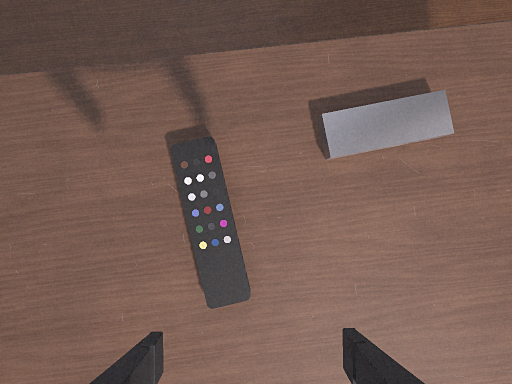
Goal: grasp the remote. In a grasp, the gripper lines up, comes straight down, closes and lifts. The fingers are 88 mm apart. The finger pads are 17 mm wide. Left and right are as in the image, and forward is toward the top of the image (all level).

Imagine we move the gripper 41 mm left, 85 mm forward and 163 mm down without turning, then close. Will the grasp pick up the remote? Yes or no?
Yes

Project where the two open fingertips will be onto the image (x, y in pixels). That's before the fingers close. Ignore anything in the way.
(167, 188) and (255, 187)

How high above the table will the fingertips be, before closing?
7 mm

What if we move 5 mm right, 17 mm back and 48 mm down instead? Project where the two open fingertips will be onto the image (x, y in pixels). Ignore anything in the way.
(192, 341) and (329, 338)

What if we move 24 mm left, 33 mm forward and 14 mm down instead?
(126, 276) and (290, 273)

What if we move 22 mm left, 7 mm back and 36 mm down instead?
(142, 335) and (288, 332)
